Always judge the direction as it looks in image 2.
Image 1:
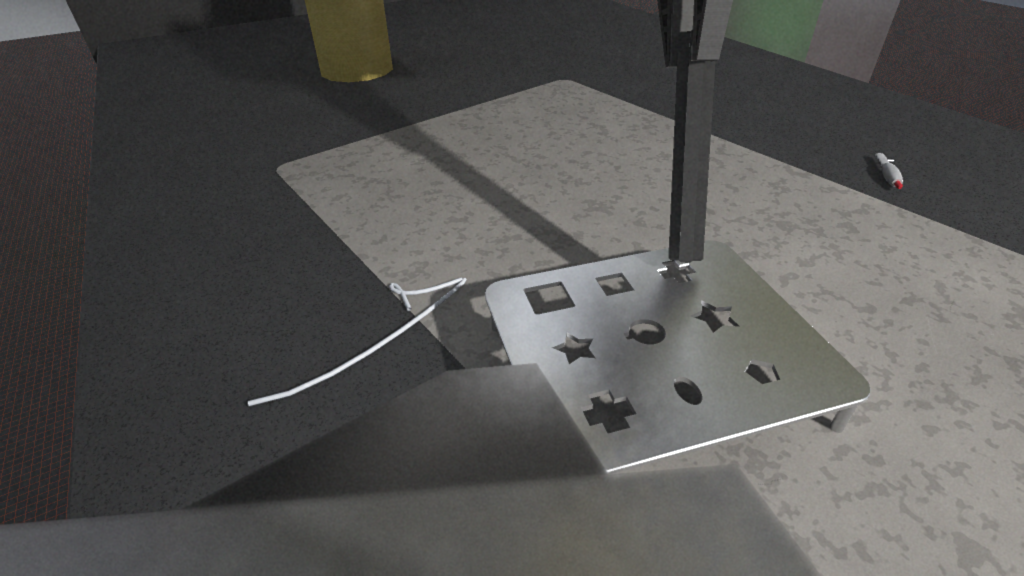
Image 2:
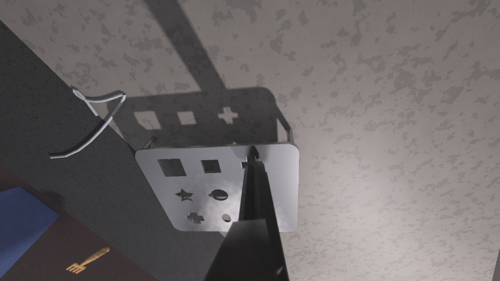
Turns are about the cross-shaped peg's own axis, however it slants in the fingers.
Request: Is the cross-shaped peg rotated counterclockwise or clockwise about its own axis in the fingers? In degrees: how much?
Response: clockwise, 31°
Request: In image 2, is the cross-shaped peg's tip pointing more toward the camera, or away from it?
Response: away
